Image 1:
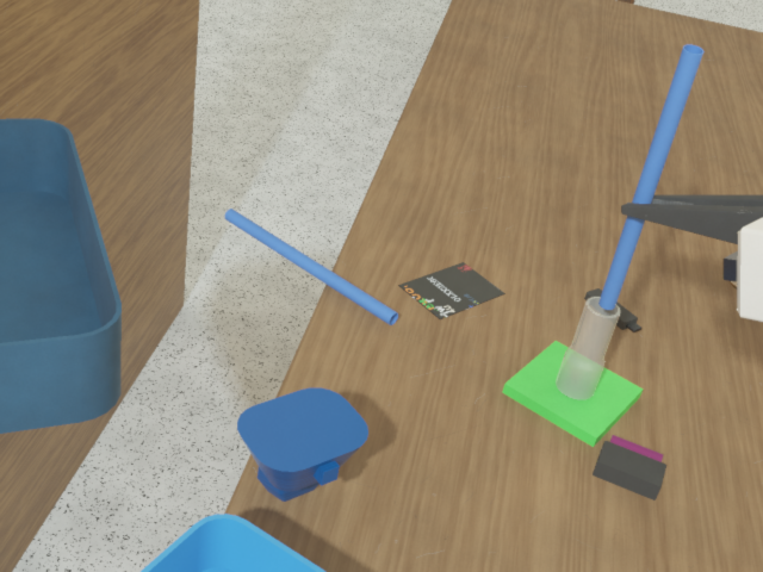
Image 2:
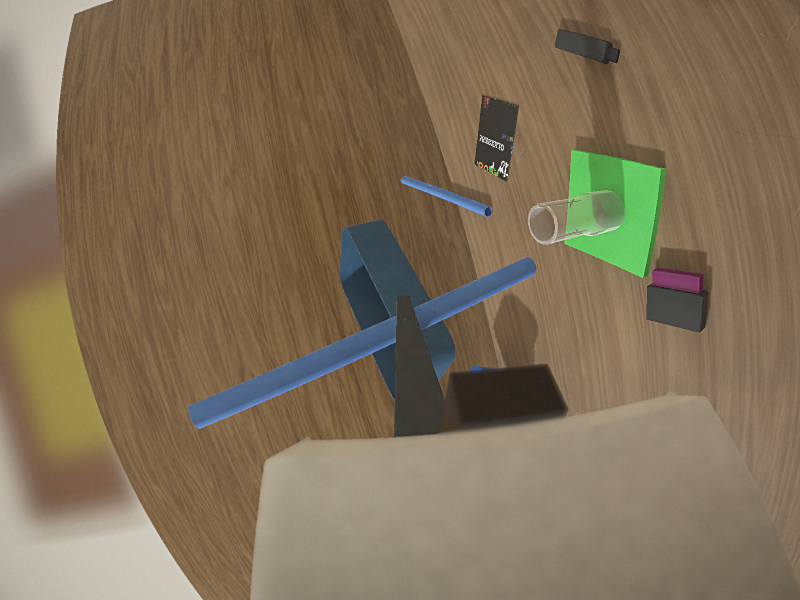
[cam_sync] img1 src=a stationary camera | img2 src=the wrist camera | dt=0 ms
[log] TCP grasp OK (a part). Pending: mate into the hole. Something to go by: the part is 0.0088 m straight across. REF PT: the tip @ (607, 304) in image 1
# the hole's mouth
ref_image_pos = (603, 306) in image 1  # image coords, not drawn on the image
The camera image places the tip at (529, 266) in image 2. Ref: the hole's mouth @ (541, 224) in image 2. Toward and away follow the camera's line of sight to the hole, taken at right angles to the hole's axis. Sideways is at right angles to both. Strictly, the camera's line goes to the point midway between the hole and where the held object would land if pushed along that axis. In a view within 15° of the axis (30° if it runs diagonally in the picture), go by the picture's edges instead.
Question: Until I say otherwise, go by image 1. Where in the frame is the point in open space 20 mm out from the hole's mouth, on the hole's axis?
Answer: (613, 276)
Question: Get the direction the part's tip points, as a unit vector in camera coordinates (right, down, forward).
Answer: [-0.10, 0.75, 0.65]
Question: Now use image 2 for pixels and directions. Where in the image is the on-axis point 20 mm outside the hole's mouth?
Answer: (510, 231)
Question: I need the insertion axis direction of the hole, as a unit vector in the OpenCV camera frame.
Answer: [0.89, -0.27, 0.36]
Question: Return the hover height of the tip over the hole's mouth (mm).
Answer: 12.9 mm
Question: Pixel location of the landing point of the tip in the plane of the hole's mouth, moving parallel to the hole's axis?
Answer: (548, 260)
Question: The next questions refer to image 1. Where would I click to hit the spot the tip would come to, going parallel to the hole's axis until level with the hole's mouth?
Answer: (600, 323)
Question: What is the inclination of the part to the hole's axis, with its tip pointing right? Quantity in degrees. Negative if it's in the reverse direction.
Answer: 1
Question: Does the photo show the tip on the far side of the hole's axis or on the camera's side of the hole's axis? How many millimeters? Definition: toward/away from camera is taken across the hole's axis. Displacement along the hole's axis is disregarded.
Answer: Camera's side, 17.1 mm
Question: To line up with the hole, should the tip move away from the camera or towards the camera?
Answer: Away
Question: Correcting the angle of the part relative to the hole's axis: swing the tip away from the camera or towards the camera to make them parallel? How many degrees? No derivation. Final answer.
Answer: Towards, 7°
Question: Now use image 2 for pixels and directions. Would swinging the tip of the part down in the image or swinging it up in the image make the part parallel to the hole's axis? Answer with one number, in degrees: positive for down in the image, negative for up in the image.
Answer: 6
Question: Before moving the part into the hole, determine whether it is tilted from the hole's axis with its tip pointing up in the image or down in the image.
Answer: Up
